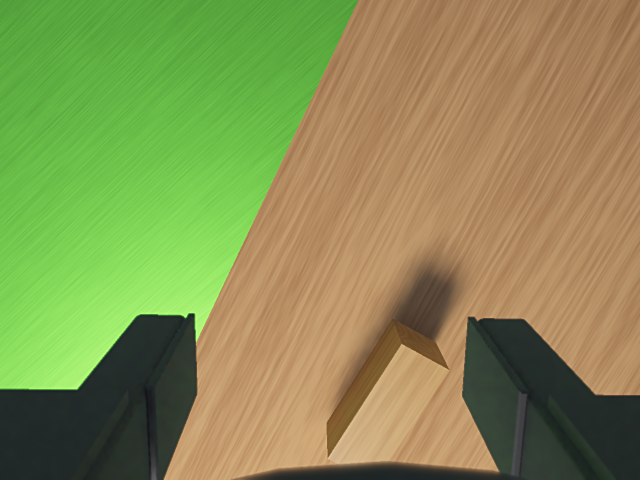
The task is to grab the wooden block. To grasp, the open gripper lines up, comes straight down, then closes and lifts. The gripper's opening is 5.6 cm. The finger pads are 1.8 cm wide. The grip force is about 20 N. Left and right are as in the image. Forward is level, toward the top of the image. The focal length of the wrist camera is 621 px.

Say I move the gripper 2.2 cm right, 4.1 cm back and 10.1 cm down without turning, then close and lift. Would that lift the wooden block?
Yes

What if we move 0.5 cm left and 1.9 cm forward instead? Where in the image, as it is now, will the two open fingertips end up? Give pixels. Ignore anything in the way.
[168, 264] and [445, 268]

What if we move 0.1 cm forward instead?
[196, 348] and [464, 351]

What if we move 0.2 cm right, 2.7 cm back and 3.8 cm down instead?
[233, 388] and [434, 390]

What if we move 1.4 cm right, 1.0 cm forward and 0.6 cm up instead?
[260, 317] and [546, 321]
